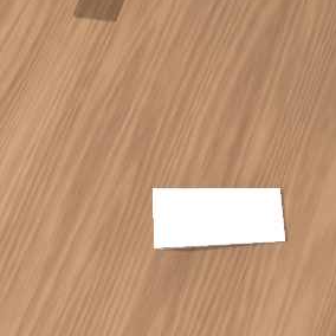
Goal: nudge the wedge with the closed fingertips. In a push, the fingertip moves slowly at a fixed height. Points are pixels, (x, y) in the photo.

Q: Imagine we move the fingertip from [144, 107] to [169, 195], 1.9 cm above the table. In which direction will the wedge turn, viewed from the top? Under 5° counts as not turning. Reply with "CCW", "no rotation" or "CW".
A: CCW
